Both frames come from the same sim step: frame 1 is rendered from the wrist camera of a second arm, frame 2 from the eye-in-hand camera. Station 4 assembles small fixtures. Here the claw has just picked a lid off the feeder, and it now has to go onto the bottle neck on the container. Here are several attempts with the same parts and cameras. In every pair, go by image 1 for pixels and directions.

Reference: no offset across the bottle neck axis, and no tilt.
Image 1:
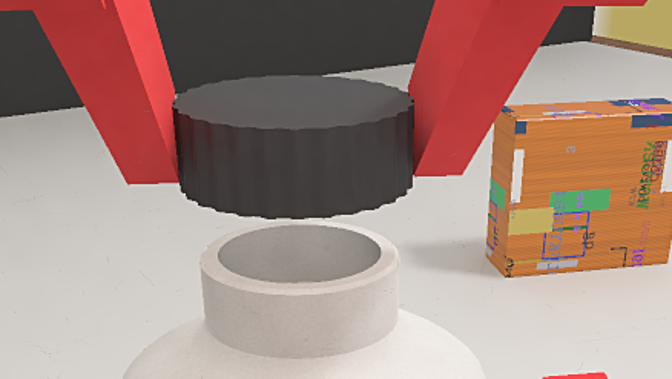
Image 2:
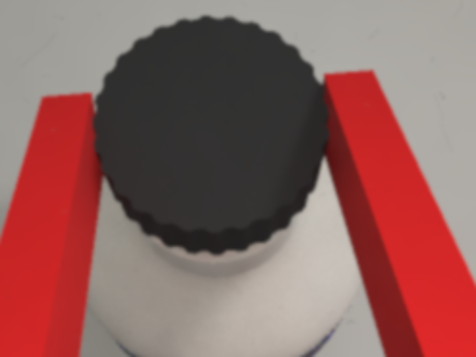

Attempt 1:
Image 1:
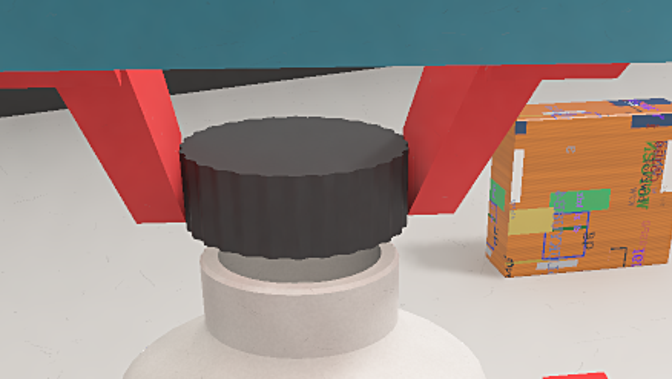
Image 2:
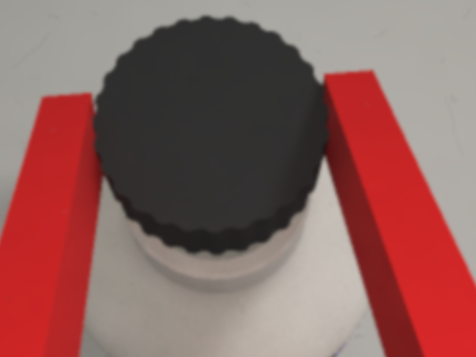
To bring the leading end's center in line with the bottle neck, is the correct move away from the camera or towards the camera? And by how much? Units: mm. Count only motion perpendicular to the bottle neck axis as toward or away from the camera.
7.1 mm towards

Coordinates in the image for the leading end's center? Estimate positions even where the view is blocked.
[297, 219]

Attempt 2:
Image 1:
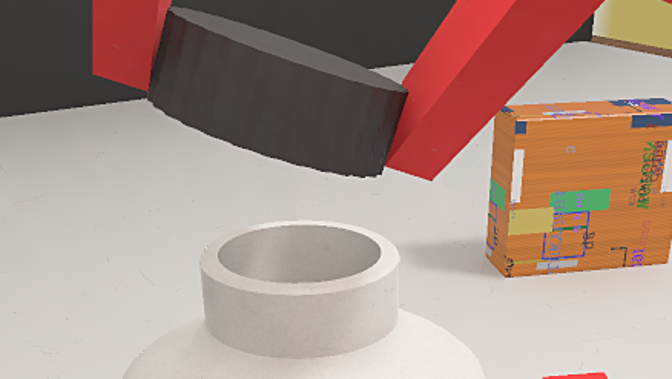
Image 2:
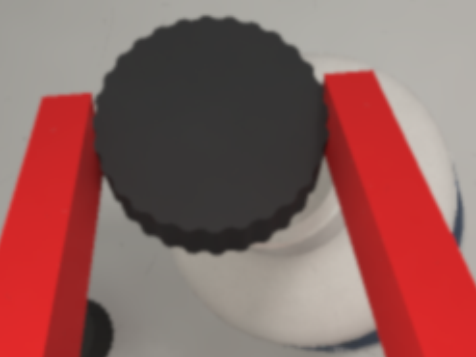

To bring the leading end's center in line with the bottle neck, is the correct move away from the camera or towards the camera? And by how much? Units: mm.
3.5 mm away

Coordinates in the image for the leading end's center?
[267, 133]

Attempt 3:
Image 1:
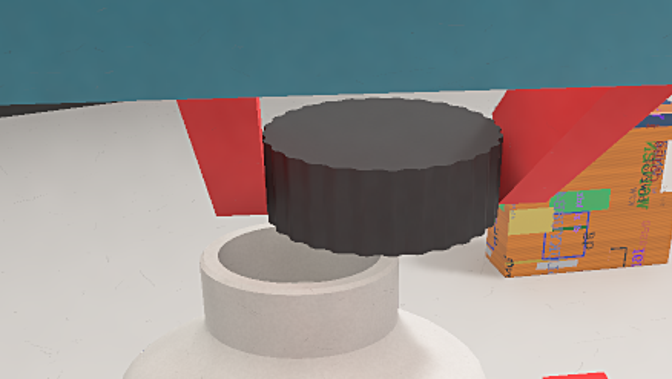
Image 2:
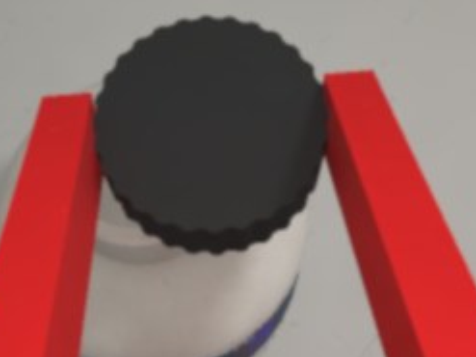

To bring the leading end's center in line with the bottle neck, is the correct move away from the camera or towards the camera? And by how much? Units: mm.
3.4 mm away

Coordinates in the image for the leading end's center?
[382, 209]
